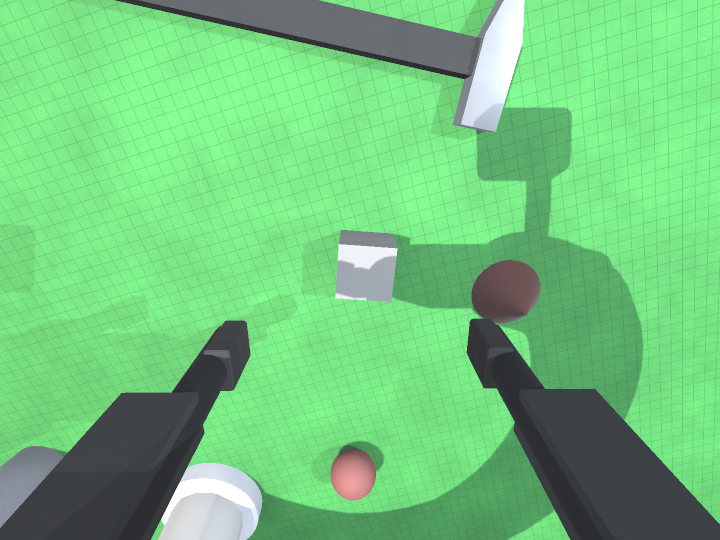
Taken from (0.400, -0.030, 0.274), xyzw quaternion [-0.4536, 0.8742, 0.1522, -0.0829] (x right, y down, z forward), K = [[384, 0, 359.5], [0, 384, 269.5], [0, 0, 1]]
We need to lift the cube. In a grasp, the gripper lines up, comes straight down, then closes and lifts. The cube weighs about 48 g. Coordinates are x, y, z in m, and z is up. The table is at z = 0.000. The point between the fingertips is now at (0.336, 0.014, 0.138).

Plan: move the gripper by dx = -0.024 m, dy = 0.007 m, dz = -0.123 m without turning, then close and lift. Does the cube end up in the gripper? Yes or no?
Yes

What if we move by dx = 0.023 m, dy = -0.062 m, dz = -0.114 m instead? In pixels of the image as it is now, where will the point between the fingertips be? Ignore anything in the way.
(416, 170)

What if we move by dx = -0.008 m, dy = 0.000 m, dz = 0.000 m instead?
(369, 351)

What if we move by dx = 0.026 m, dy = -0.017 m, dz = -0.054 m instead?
(355, 228)

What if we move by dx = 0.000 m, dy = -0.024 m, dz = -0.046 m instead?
(398, 266)

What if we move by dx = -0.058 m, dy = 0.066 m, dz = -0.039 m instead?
(323, 435)

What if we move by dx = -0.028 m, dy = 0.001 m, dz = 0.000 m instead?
(395, 386)

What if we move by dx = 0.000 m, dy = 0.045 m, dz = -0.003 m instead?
(273, 388)

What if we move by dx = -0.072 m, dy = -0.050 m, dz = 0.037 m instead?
(601, 470)
